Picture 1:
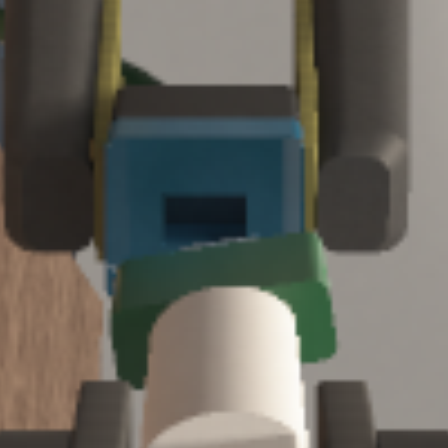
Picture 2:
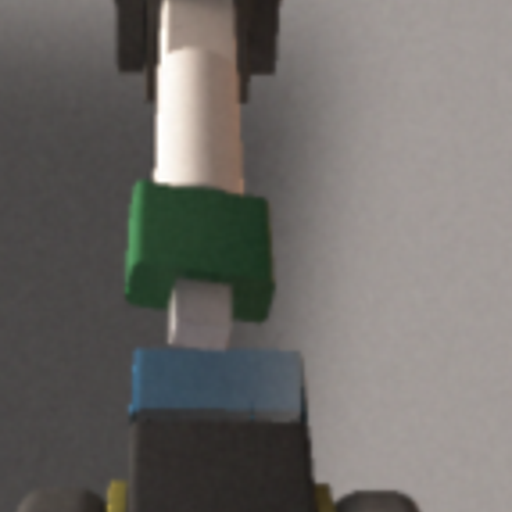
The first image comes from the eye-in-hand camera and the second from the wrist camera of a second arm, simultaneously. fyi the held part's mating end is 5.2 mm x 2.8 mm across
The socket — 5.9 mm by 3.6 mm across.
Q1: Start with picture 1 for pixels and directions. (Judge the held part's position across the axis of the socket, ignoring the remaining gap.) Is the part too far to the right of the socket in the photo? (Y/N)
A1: Y

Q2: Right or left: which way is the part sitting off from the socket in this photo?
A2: right

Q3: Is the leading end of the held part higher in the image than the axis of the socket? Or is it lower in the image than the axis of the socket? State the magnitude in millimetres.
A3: lower, 1 mm

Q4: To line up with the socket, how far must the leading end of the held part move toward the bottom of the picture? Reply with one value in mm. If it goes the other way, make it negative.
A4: -1

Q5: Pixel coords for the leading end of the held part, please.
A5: (223, 260)

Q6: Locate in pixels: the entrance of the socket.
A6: (204, 219)

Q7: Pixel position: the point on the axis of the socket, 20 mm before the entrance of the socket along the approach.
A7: (202, 282)

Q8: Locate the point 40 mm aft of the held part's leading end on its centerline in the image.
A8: (223, 418)

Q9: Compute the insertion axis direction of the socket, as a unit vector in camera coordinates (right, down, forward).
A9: [0.00, -0.19, 0.98]

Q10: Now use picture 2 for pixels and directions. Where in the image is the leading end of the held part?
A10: (200, 336)

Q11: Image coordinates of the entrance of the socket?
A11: (217, 404)

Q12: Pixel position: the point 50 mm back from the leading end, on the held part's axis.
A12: (198, 71)

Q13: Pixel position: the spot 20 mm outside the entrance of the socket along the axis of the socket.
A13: (214, 268)

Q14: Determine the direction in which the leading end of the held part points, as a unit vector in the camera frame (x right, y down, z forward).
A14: [0.02, 0.56, -0.83]

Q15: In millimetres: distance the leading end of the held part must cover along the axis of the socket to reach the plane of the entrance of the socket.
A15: 10 mm

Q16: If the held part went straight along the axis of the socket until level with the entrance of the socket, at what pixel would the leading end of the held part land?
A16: (201, 410)

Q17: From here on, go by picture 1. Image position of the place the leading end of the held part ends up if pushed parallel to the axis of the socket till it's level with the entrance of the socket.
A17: (223, 228)
